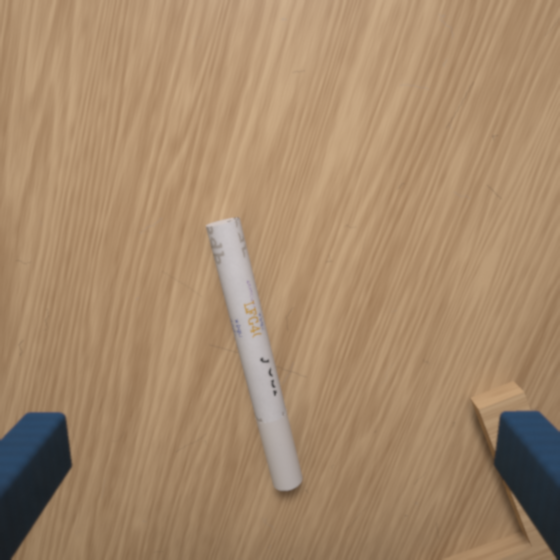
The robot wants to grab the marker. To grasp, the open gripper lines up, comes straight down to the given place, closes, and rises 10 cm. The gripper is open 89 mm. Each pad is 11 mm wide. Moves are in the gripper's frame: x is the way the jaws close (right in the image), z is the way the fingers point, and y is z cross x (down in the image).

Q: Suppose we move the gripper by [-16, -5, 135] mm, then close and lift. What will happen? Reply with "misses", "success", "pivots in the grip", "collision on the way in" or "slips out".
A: success

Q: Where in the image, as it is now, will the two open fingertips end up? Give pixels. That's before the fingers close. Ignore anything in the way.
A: [152, 266] and [341, 265]

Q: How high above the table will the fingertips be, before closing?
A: 7 mm

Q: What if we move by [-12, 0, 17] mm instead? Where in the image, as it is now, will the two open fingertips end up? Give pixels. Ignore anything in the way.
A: [48, 400] and [415, 399]

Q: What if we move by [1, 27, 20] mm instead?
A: [116, 486] and [454, 485]
